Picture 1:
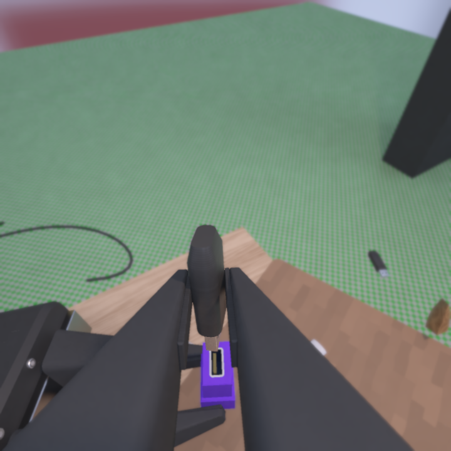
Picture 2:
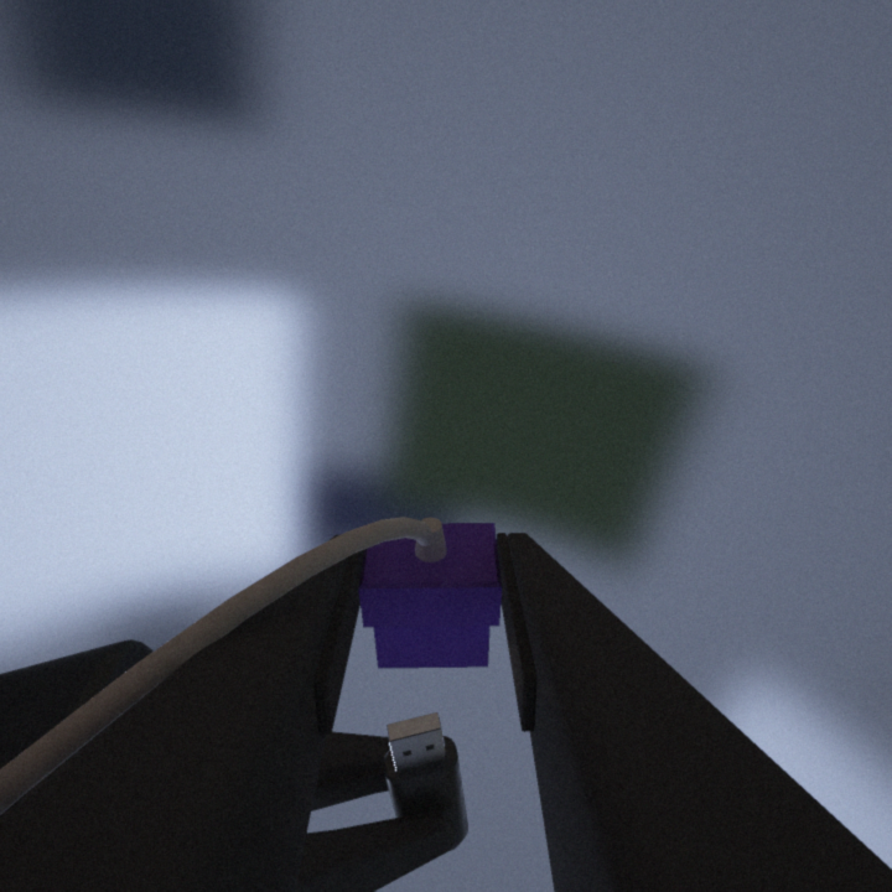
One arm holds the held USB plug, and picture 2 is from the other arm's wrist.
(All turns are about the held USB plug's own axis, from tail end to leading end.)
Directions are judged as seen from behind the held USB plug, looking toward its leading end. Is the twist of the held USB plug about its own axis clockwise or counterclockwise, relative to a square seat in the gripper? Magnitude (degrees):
clockwise, 12°
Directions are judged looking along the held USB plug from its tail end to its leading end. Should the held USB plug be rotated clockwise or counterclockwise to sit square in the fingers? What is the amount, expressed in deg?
counterclockwise, 12°
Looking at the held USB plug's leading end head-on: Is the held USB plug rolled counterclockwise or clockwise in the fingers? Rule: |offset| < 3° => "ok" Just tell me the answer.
counterclockwise
